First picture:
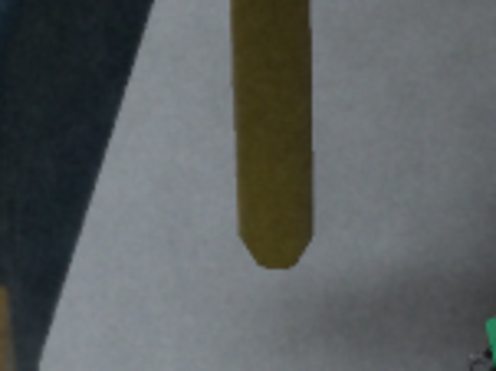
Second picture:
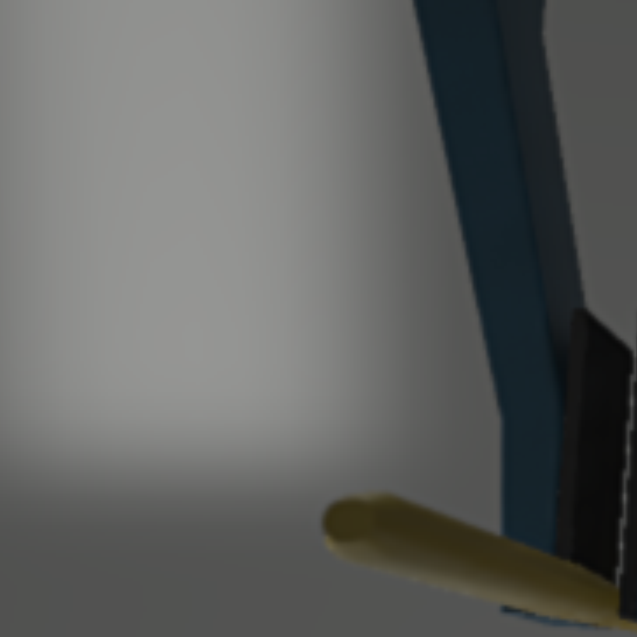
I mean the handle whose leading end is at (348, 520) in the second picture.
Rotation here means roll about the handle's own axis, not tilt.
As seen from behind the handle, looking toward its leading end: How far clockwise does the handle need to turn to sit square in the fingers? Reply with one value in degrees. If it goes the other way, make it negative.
-7
